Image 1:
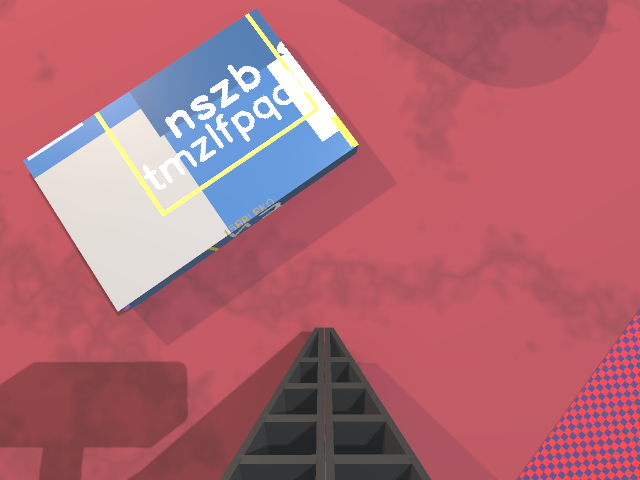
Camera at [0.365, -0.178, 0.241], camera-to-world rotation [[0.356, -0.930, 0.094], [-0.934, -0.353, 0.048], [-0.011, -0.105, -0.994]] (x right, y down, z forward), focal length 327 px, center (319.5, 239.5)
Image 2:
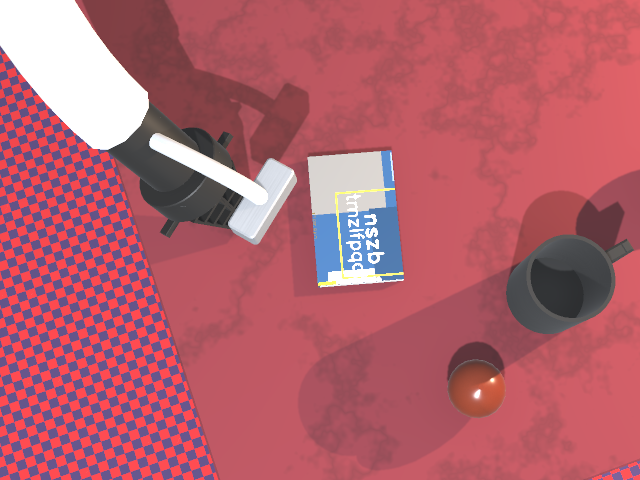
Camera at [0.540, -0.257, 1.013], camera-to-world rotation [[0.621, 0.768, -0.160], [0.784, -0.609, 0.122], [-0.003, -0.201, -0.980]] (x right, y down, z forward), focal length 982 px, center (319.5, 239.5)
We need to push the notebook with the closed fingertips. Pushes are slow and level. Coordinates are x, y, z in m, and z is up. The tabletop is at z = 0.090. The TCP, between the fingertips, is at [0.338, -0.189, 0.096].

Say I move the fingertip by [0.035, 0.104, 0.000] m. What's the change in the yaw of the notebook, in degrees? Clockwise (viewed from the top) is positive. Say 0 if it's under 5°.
33

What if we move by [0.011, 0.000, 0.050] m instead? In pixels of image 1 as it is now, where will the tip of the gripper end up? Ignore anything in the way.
[338, 340]
